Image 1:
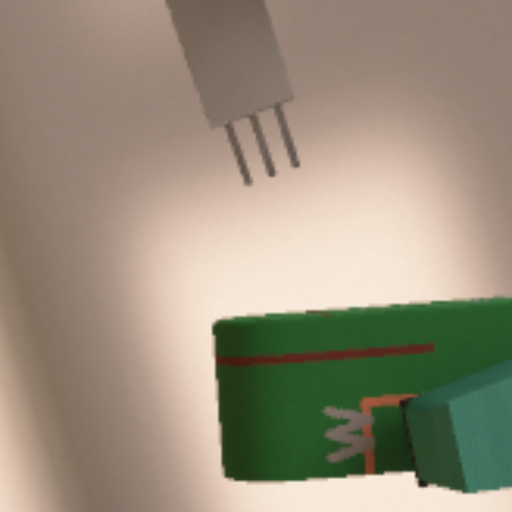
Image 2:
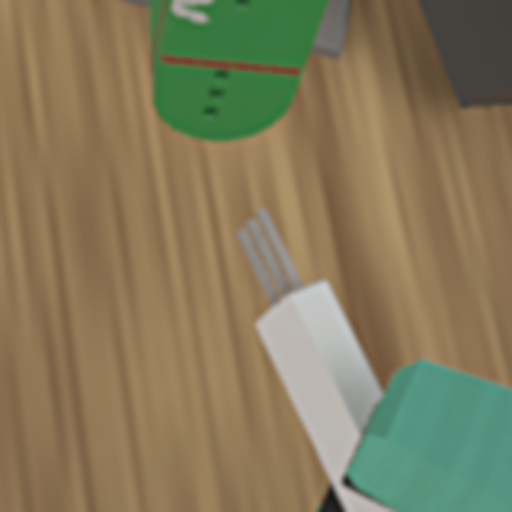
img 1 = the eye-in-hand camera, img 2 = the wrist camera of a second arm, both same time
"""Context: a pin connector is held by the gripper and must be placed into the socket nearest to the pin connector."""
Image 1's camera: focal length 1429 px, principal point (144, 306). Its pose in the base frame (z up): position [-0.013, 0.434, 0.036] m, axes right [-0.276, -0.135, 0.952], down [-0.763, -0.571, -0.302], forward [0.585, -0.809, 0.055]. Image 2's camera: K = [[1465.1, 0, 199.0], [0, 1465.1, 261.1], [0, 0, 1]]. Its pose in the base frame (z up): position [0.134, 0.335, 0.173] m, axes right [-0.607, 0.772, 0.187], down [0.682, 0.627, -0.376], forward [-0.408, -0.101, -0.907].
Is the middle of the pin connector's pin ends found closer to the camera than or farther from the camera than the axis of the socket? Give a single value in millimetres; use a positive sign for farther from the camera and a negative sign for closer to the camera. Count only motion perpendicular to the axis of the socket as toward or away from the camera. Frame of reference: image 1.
-2
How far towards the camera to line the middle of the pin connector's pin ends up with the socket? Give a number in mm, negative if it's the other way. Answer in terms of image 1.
-2
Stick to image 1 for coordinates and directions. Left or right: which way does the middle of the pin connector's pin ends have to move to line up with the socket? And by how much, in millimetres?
0 mm
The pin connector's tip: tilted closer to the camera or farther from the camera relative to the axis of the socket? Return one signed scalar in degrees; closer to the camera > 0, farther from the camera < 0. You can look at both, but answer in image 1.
-30.1
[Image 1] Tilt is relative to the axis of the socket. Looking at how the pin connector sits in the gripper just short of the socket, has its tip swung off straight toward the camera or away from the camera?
Its tip has swung 30.1° away from the camera.
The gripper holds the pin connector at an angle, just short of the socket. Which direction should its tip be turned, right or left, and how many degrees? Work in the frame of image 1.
Left, 12.9 degrees
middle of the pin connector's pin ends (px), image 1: (272, 174)
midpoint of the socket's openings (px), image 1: (279, 315)
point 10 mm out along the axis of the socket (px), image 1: (272, 218)
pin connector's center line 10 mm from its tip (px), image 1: (243, 87)
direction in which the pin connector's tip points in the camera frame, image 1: [0.33, 0.81, 0.49]
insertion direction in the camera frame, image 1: [0.07, 1.00, 0.04]
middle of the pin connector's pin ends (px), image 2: (249, 221)
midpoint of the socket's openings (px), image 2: (216, 94)
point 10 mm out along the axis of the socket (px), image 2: (222, 179)
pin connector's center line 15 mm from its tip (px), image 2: (326, 377)
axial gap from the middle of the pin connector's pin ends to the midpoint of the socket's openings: 14 mm
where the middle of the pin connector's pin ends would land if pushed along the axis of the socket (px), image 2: (238, 96)
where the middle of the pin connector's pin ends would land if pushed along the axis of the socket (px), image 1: (282, 316)
